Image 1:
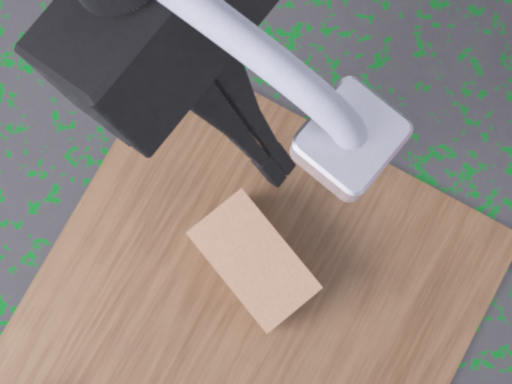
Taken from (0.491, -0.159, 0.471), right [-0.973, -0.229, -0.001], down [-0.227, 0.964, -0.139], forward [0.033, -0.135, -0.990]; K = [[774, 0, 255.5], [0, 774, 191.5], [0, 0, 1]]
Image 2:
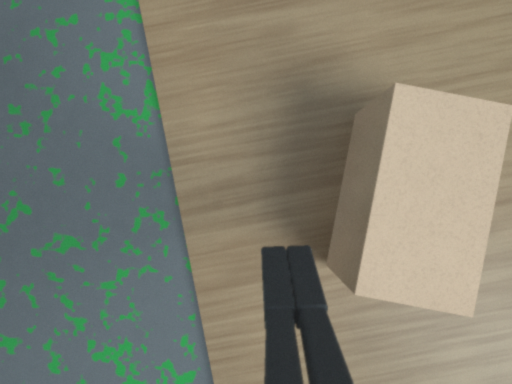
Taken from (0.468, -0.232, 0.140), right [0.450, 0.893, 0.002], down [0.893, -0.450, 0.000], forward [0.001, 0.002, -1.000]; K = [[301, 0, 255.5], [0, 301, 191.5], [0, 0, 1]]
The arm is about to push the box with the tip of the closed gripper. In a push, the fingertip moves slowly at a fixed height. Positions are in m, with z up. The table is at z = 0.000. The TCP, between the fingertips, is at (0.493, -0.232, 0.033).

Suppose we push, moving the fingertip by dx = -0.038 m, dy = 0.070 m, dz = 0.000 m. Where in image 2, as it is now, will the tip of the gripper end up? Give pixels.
(414, 71)

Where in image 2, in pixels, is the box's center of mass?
(404, 198)

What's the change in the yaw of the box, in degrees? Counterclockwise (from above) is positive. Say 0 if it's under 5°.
-18

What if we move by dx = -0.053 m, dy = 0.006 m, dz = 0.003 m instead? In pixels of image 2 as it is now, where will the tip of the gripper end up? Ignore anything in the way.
(233, 113)

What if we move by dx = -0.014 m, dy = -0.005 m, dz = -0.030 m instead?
(255, 219)
